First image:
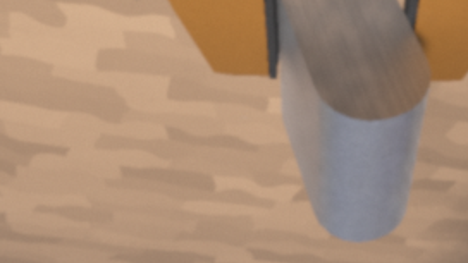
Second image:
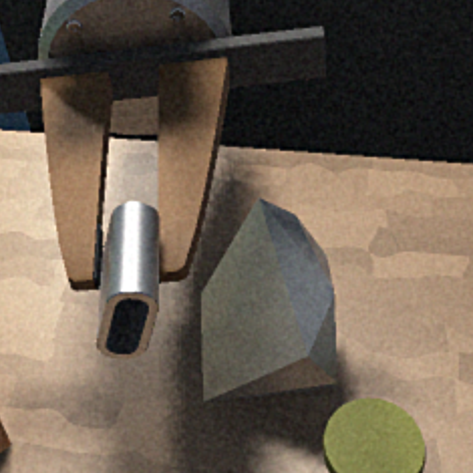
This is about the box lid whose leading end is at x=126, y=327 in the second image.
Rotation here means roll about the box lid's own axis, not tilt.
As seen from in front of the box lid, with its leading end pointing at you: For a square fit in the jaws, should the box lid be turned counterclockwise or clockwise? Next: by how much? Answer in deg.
Counterclockwise, 19°
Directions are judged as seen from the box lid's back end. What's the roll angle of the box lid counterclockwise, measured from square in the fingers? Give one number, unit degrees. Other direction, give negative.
19
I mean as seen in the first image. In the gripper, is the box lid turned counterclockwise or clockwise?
Counterclockwise
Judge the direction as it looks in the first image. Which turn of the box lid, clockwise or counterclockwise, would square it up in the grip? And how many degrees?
Clockwise, 19°
